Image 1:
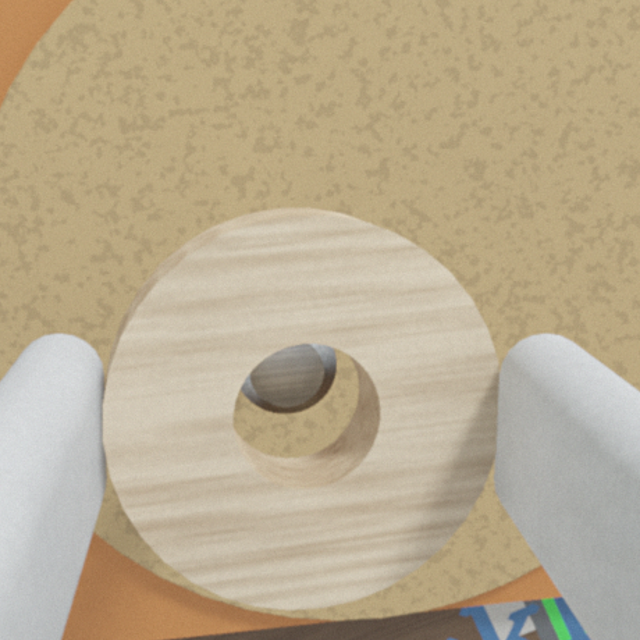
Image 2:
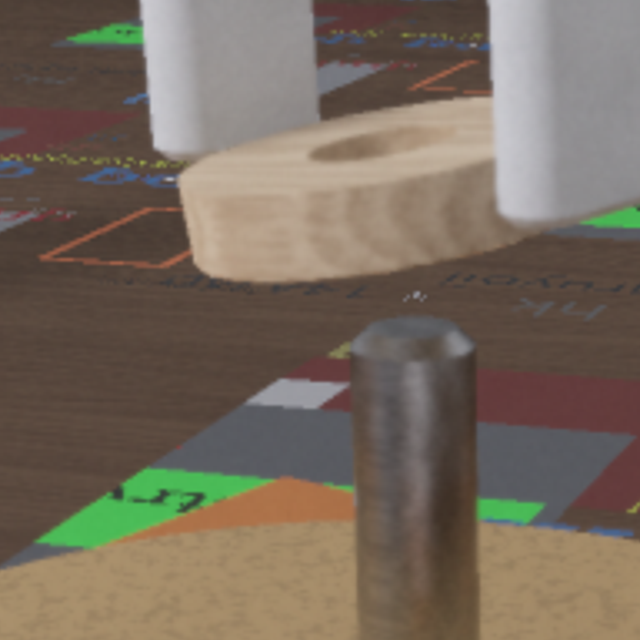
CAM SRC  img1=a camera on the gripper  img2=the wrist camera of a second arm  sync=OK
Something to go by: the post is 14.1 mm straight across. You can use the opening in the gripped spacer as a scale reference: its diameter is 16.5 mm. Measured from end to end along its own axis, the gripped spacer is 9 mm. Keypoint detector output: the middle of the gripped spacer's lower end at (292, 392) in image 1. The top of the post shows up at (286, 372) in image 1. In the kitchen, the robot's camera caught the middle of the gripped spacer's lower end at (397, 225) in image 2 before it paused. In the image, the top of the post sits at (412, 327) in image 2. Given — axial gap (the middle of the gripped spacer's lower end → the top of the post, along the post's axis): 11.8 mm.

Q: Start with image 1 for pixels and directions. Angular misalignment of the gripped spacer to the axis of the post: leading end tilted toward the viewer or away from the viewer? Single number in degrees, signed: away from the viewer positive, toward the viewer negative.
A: 5

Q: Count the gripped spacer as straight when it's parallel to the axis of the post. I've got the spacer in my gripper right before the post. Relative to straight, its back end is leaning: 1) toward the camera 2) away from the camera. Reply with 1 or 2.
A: 1

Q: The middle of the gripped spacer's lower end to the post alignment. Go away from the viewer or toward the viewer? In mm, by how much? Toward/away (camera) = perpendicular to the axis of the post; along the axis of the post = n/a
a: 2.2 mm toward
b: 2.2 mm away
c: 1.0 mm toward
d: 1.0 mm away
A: b

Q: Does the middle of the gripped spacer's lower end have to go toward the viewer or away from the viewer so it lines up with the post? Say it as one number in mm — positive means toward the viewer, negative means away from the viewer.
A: -2.2

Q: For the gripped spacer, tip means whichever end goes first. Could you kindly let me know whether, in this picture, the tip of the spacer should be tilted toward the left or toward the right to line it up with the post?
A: The tip should be tilted toward the right.

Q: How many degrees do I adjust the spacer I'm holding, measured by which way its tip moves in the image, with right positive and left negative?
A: 7°
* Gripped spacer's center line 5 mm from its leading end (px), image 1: (300, 405)
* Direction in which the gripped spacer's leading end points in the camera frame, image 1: [-0.11, -0.10, 0.99]
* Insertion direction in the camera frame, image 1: [0.00, -0.21, 0.98]
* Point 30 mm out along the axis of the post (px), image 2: (406, 55)
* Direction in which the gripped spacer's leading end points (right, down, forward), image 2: [0.16, 0.94, 0.31]
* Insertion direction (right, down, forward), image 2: [0.01, 0.95, 0.31]
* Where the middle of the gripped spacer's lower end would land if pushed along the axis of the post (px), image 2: (399, 331)
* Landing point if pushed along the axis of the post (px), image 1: (285, 356)

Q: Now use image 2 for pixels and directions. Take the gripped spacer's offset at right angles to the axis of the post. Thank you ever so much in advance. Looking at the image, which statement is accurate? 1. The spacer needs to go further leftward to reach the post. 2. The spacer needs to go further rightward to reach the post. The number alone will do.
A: 2
